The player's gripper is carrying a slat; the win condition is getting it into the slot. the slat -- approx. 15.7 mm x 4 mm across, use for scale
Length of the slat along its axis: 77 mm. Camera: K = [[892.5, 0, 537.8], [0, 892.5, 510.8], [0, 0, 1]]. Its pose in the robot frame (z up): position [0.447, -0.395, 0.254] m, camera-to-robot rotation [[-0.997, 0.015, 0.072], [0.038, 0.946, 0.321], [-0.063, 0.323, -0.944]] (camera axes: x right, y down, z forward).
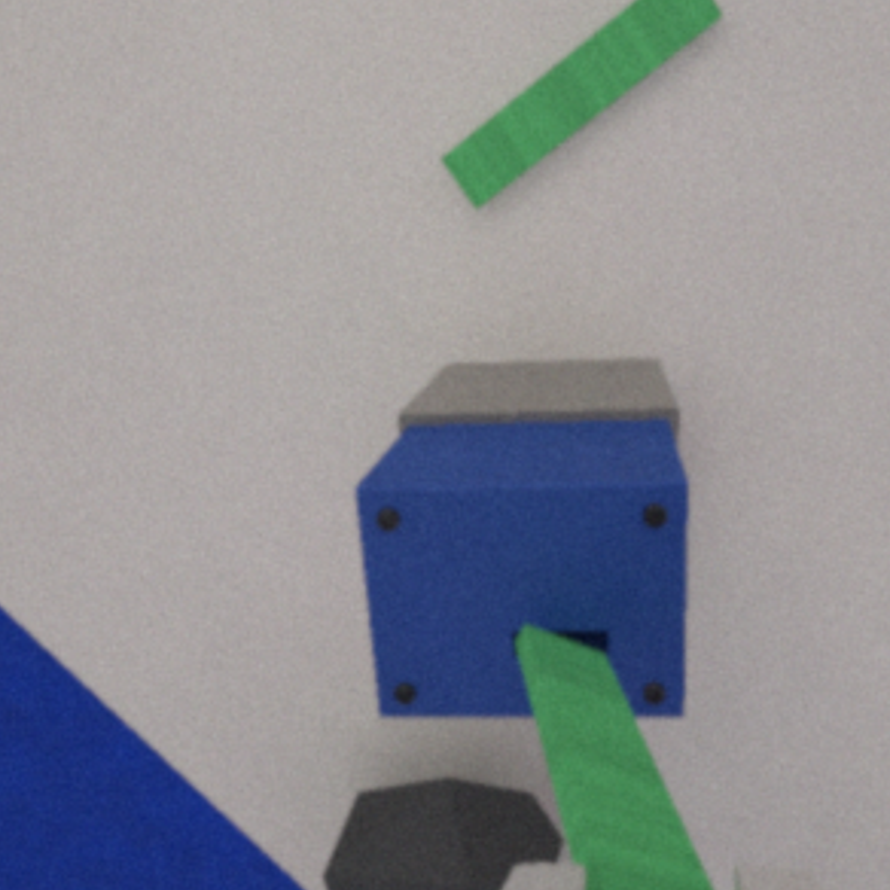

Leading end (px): (560, 648)
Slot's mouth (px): (560, 645)
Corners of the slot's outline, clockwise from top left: (512, 632), (607, 631), (608, 657), (513, 657)
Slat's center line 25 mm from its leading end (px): (588, 724)
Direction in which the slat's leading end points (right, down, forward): [-0.14, -0.30, 0.94]
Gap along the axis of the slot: 1.7 mm
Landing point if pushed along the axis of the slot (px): (560, 643)
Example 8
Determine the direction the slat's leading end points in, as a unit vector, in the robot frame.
[0.20, 0.01, -0.98]
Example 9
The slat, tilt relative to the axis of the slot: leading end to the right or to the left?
Left
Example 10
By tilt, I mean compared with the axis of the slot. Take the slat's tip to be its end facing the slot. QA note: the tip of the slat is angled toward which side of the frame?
Left
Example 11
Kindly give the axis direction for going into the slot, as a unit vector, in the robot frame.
[0.00, 0.00, -1.00]
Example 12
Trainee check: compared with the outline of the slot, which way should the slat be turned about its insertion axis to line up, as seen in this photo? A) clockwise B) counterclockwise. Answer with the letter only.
B
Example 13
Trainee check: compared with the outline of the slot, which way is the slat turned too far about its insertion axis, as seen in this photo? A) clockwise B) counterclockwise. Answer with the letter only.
A
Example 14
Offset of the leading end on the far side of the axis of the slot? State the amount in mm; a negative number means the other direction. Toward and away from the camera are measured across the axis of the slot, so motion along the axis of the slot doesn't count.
-0.3
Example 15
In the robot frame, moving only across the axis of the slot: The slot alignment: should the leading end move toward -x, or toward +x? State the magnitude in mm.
0.1 mm +x
